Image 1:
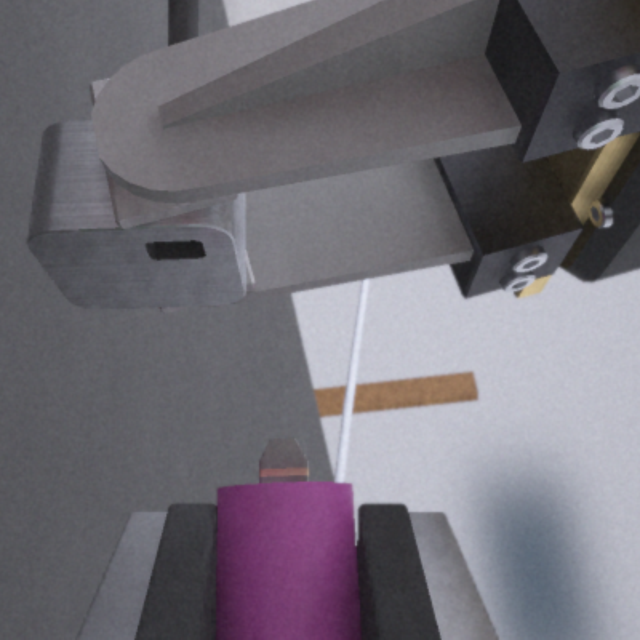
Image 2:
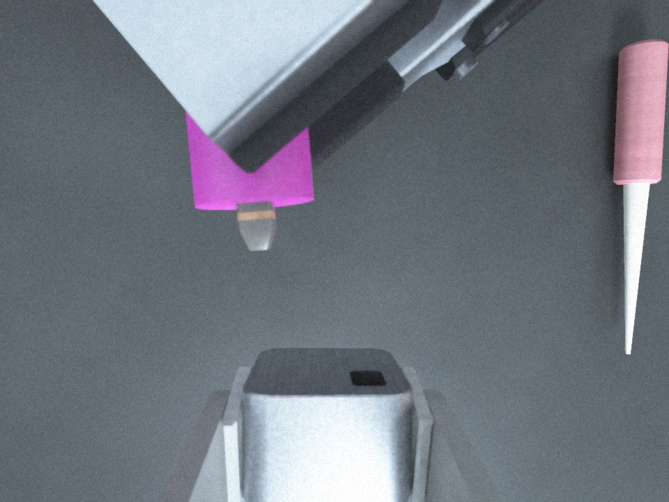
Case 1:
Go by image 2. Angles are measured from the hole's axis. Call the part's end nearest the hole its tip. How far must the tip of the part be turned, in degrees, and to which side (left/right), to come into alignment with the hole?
5 degrees, left

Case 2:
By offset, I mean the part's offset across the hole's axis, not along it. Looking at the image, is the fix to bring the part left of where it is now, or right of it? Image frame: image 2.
The fix is to bring it right.

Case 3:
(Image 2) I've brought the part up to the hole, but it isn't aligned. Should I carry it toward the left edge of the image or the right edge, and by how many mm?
The right edge, 15.1 mm

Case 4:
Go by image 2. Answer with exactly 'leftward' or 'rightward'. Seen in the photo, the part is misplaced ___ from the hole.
leftward

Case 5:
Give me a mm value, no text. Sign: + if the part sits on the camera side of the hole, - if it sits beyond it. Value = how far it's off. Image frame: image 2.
12.4
